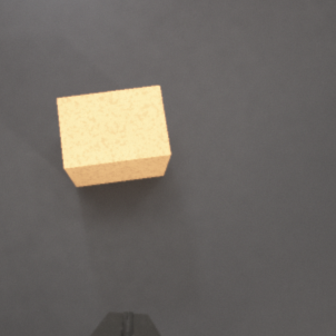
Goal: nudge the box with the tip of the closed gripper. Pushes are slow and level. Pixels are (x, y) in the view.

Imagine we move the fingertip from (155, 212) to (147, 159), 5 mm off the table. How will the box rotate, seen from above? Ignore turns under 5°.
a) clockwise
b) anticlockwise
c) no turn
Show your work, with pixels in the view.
In the view, it goes mostly up.
The center of mass is at (114, 140). Projected to the push's height, it's at (116, 150).
The push's line passes right of the center of mass.
Pushing up, right of the center of mass, turns it counterclockwise.
Answer: b
